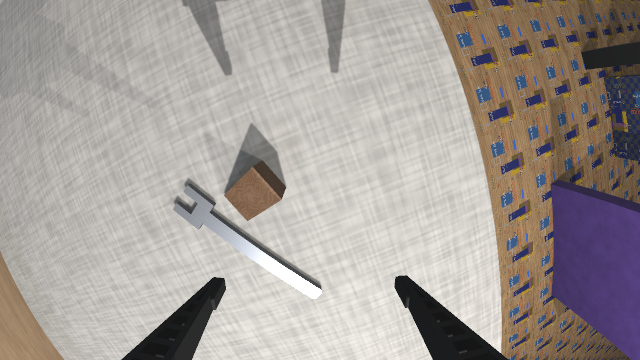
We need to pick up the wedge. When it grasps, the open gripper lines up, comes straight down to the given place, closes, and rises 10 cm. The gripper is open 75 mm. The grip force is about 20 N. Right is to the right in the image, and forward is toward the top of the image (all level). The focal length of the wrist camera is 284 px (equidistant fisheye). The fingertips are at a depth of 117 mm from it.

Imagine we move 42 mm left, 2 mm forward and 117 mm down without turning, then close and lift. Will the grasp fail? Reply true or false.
true

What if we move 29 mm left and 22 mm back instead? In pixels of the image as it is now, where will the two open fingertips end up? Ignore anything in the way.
(177, 316) and (328, 324)

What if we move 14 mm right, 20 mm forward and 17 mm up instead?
(244, 262) and (446, 255)

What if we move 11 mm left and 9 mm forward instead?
(200, 264) and (372, 266)

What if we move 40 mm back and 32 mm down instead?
(248, 312) and (372, 311)

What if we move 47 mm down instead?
(246, 243) and (372, 242)

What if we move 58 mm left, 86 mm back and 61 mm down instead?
(191, 329) and (283, 337)

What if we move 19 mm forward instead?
(220, 245) and (398, 243)
